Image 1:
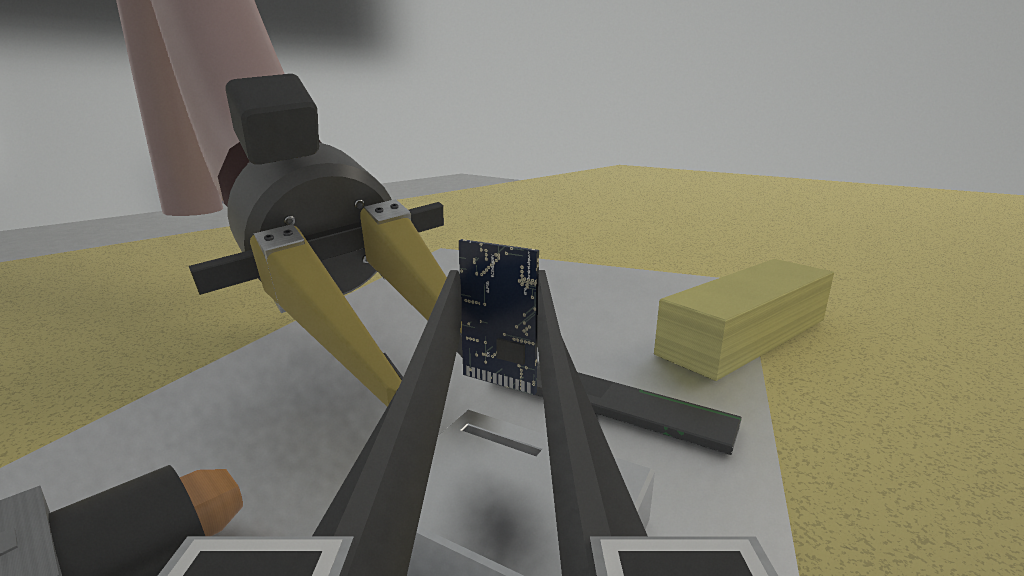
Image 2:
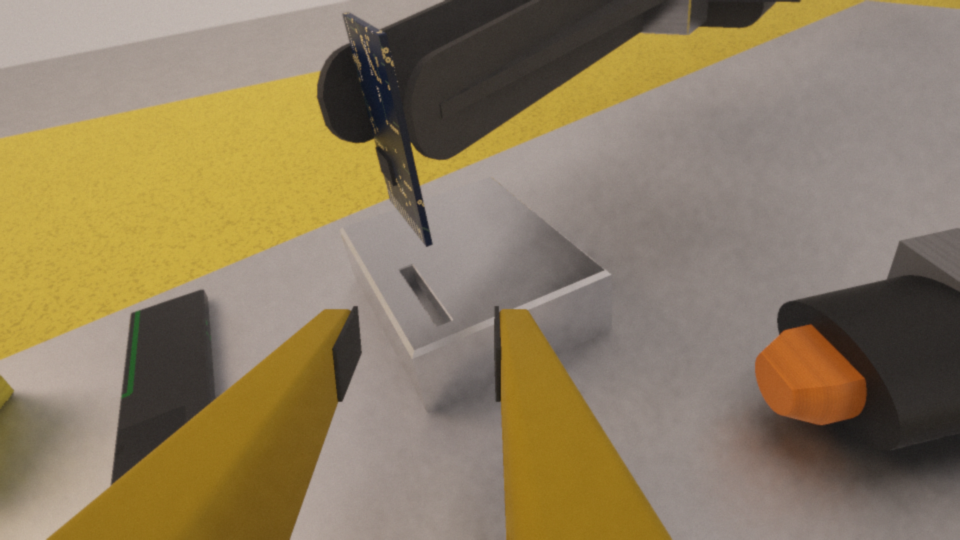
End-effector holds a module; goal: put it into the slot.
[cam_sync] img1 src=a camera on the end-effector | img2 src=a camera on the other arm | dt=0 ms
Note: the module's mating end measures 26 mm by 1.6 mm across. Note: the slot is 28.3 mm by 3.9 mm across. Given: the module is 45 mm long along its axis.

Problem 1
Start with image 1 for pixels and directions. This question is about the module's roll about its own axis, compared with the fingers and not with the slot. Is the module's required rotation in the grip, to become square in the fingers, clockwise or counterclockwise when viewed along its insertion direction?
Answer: Counterclockwise
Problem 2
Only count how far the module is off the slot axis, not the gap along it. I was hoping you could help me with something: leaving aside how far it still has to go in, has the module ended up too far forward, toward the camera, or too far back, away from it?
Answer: forward
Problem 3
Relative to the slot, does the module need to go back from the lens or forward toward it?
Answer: Back from the lens, 1 mm.
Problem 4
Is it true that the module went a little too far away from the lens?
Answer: No
